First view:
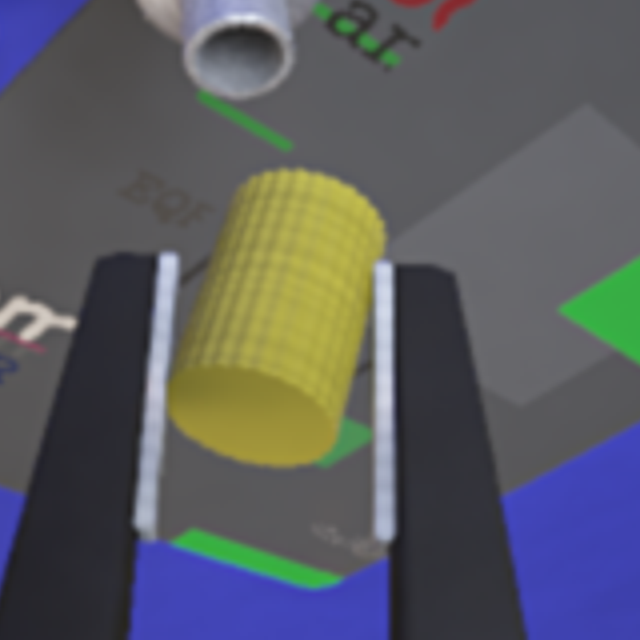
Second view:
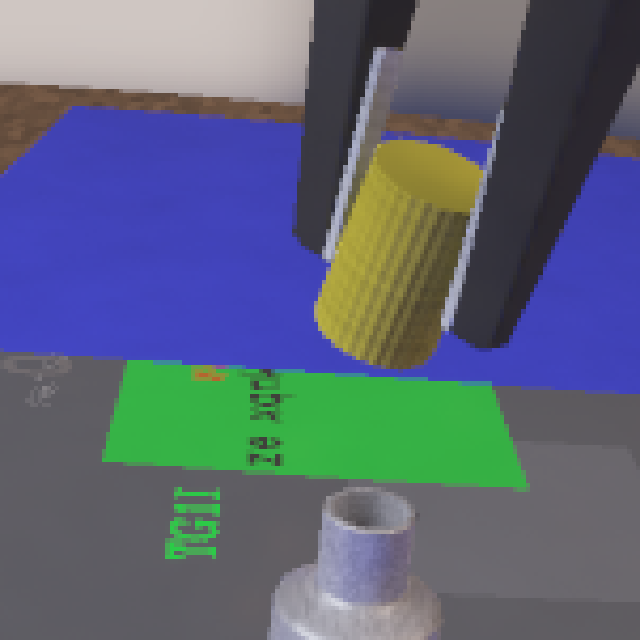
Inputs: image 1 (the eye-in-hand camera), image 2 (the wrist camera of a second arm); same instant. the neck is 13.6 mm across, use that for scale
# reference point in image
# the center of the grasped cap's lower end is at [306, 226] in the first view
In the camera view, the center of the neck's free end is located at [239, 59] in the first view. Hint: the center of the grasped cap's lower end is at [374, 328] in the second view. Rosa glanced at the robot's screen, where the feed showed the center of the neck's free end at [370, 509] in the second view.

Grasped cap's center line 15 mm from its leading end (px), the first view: [274, 332]
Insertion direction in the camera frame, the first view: [-0.06, -0.81, 0.59]
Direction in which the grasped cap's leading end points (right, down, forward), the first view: [0.27, -0.78, 0.56]
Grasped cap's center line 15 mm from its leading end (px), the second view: [411, 242]
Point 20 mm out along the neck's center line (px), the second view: [385, 382]
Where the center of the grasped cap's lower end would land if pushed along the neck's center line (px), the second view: [356, 489]
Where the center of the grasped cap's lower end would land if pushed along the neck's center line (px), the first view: [283, 73]
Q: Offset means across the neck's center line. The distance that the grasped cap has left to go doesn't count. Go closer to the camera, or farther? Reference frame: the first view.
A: Closer.
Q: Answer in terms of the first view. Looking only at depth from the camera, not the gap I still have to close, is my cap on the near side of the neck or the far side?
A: It's on the far side.
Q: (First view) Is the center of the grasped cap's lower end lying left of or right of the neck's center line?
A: Right
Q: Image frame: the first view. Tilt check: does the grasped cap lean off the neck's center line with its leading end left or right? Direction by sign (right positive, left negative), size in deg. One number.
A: 18.8
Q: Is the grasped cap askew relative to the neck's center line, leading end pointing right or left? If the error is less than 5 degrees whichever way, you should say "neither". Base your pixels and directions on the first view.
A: Right
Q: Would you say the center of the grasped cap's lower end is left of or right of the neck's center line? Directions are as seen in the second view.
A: Left
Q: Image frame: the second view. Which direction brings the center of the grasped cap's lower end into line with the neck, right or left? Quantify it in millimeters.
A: 2.4 mm right
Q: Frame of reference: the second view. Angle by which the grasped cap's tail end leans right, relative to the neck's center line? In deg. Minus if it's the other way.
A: 14.2
